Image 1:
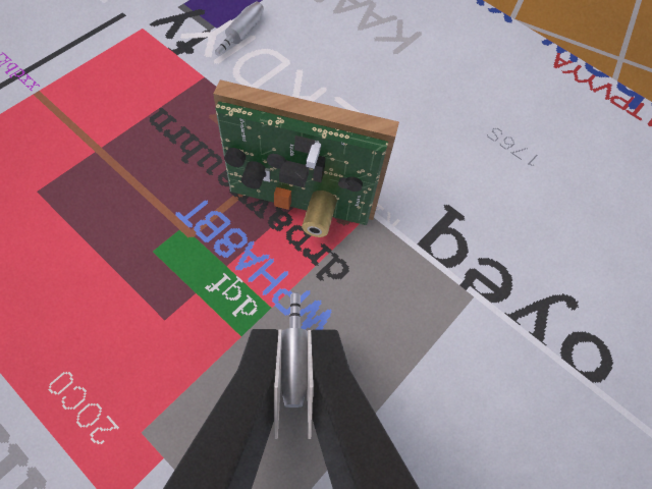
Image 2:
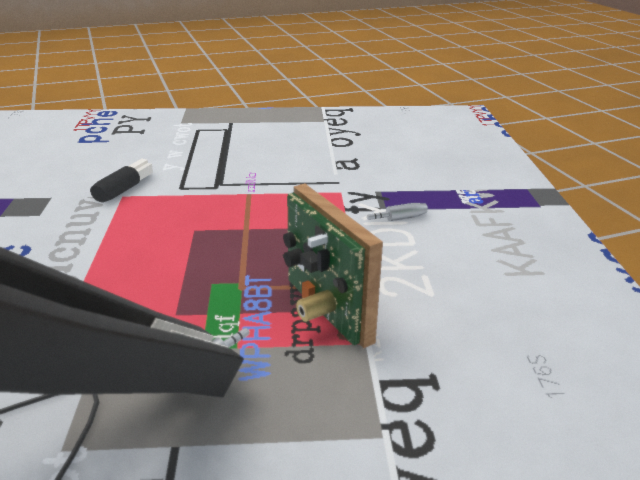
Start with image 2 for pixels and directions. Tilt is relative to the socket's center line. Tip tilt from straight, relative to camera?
10° away from the camera.
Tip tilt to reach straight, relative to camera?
10° toward the camera.
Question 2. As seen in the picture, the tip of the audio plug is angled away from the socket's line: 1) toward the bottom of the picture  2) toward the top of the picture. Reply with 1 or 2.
2
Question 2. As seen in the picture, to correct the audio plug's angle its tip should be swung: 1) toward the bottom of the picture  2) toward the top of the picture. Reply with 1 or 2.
1
